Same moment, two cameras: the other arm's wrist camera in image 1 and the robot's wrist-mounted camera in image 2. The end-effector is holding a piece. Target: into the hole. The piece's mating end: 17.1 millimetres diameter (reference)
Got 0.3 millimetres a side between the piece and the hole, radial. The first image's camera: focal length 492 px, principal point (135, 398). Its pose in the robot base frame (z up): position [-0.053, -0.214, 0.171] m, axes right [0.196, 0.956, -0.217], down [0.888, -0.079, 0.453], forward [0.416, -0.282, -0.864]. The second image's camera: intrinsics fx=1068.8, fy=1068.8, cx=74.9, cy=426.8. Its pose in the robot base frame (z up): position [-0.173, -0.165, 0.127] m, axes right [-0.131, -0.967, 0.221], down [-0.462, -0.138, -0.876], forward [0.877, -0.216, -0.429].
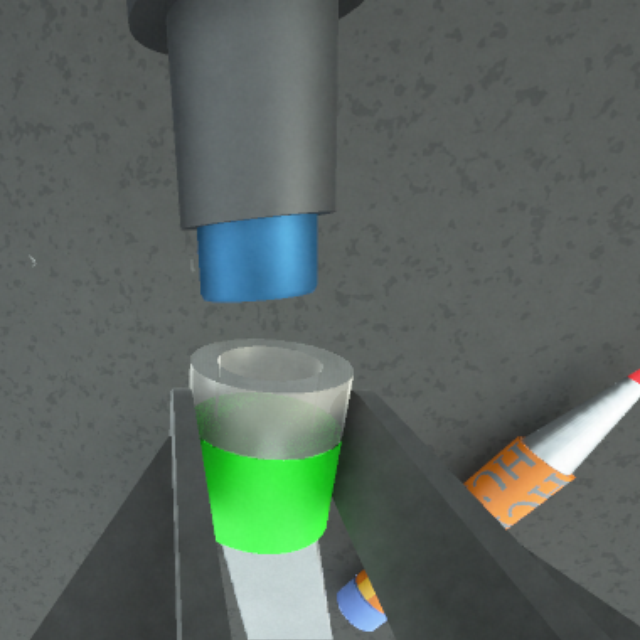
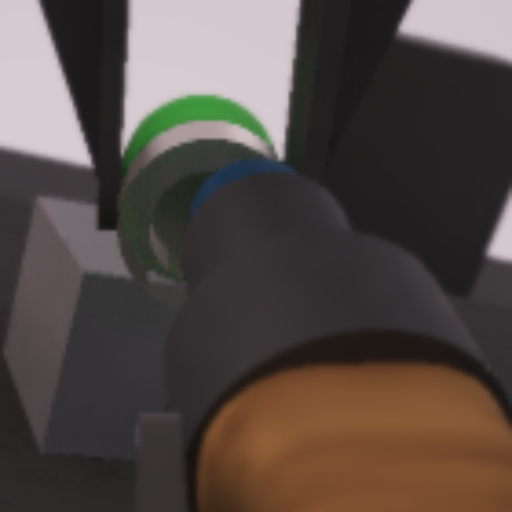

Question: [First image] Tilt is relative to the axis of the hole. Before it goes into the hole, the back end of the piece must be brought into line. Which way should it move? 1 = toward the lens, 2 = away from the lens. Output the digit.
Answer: 1
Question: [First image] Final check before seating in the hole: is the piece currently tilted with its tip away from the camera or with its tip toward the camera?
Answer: It is tilted with its tip 6° toward the camera.
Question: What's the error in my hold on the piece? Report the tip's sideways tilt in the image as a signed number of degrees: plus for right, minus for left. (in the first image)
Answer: 7°
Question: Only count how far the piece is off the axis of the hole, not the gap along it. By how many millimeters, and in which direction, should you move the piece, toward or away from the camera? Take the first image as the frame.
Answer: 7.6 mm away from the camera
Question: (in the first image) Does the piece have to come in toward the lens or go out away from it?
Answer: out
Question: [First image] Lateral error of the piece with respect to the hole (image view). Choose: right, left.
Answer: Left
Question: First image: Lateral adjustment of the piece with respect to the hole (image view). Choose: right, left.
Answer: Right
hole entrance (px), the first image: (269, 362)
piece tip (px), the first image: (257, 295)
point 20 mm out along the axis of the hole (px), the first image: (281, 243)
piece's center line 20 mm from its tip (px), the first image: (253, 151)
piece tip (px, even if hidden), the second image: (249, 214)
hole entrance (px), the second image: (207, 229)
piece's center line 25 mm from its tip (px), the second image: (284, 305)
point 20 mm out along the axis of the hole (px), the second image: (215, 276)
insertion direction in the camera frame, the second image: [0.05, -0.48, 0.88]
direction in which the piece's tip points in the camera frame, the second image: [-0.03, -0.60, 0.80]
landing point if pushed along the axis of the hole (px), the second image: (241, 187)
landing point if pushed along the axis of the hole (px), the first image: (250, 376)
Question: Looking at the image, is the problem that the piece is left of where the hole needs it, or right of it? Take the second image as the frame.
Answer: It's right of it.
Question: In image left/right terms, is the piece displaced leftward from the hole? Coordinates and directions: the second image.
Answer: No
